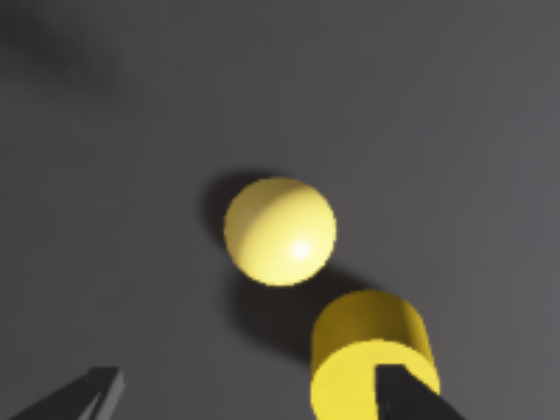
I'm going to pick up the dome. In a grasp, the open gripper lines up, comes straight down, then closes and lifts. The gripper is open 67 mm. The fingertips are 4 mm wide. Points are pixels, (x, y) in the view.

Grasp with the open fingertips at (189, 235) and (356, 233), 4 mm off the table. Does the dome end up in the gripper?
Yes
